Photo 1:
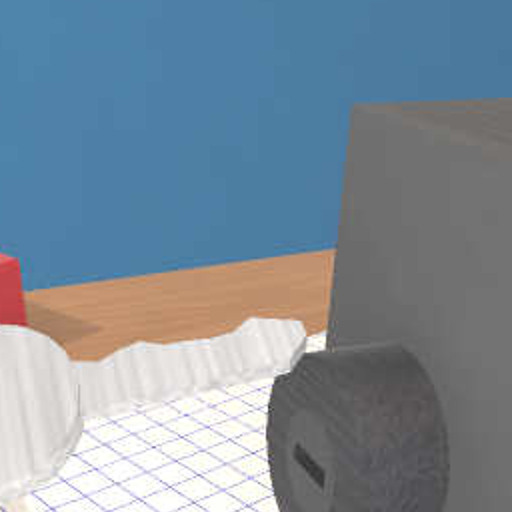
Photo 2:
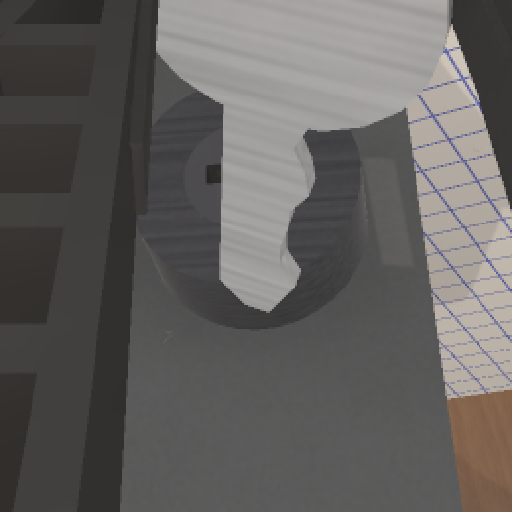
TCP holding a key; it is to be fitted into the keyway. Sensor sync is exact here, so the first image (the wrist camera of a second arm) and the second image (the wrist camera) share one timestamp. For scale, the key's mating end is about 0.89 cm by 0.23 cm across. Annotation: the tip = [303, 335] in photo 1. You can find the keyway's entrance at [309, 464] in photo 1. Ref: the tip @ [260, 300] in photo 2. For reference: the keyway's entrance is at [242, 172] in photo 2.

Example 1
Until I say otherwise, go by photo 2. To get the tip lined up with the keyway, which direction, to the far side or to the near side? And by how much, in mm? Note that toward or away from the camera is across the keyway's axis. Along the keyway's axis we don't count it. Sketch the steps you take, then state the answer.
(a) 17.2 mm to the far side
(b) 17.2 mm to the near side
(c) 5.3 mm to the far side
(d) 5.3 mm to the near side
Photo 2: tip at [260, 300], keyway at [242, 172]
Photo 1: tip at [303, 335], keyway at [309, 464]
Let g be the gap along the axis, d the offset away from photo 2's camera, and s the offset to the right in photo 2
s ≈ -2.4 mm
In photo 2 it looks -13.7 mm out along the axis: 0.54 g + 0.84 d + 0.02 s = -13.7
In photo 1 it looks -1.7 mm out along the axis: 0.91 g + 0.12 d + 0.41 s = -1.7
Solving: g = 1.5 mm, d = -17.2 mm
Answer: a
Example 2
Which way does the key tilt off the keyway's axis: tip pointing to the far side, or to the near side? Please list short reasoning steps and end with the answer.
Tip at [260, 300]
30 mm back along its center line: [273, 99]
If it were straight, that would be at [211, 150]
The difference has a component of 37.2 px to the far side
At about 9.25 px/mm, that's 37.2 / 9.25 = 4.0 mm
Its back end leans asin(4.0 / 30) = 8° that way, so its tip points to the near side
Answer: Near side
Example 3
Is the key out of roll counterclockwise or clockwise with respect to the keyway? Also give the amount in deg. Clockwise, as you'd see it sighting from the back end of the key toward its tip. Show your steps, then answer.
Across its tip, its midline runs from [248, 296] to [272, 304]
Matched to the keyway, that would run from [248, 299] to [272, 300]
So it's rolled about 19° clockwise
Answer: Clockwise, 19°
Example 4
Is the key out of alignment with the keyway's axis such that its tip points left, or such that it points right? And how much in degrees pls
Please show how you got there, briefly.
Tip at [260, 300]
30 mm back along its center line: [273, 99]
If it were straight, that would be at [211, 150]
The difference has a component of 75.3 px right
At about 11.23 px/mm, that's 75.3 / 11.23 = 6.7 mm
Its back end leans asin(6.7 / 30) = 13° that way, so its tip points left
Answer: Left, 13°
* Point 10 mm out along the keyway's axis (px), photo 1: [242, 476]
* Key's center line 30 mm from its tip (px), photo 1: [70, 391]
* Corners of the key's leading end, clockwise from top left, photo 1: [300, 320], [306, 335], [306, 349], [300, 335]
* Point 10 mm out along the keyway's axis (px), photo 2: [229, 126]
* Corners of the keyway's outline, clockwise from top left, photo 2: [206, 165], [279, 160], [280, 179], [205, 184]
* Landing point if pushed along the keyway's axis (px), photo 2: [262, 306]
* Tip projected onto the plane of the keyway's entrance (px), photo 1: [314, 333]
